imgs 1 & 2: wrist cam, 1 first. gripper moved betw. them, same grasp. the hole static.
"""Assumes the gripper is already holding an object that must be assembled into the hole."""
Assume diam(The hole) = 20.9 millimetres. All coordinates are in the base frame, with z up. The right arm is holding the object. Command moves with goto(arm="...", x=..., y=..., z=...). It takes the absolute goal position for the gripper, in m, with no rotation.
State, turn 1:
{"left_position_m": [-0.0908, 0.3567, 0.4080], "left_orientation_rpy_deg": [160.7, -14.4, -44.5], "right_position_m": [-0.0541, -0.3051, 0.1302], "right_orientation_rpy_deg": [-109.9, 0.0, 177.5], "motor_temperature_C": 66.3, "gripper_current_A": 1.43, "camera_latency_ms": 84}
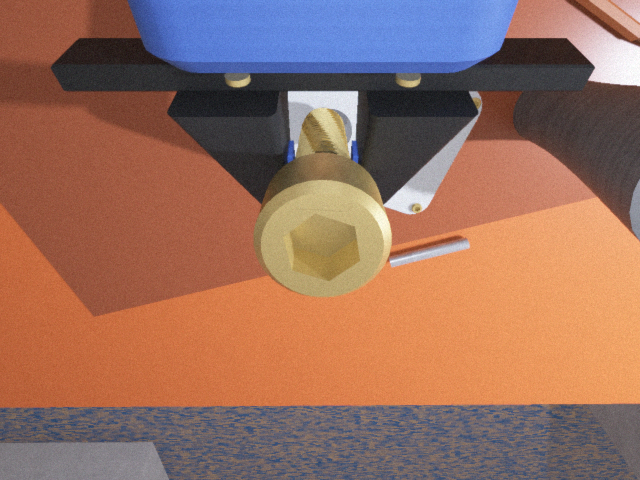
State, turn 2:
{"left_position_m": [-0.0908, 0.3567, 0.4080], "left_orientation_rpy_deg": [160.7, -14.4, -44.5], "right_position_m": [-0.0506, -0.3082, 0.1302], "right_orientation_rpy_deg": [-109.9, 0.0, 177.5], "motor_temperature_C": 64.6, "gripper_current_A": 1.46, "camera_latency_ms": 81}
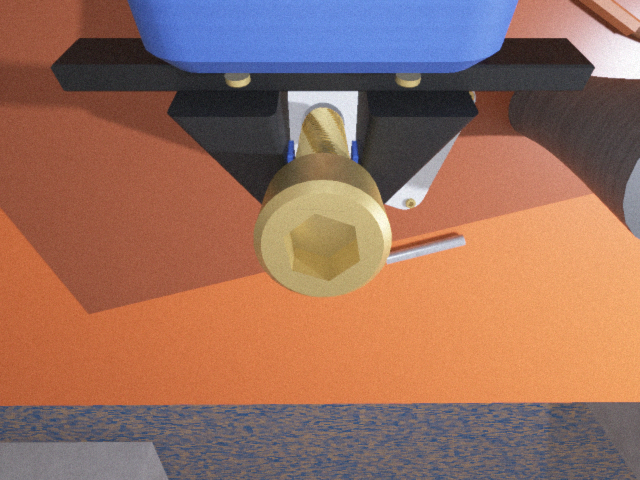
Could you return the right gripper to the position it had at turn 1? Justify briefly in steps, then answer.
Now at [-0.0506, -0.3082, 0.1302]
Move by [-0.0035, 0.0031, 0.0000]
x: -0.0506 - 0.0035 = -0.0541
y: -0.3082 + 0.0031 = -0.3051
z: 0.1302 + 0.0000 = 0.1302
Answer: goto(arm="right", x=-0.0541, y=-0.3051, z=0.1302)
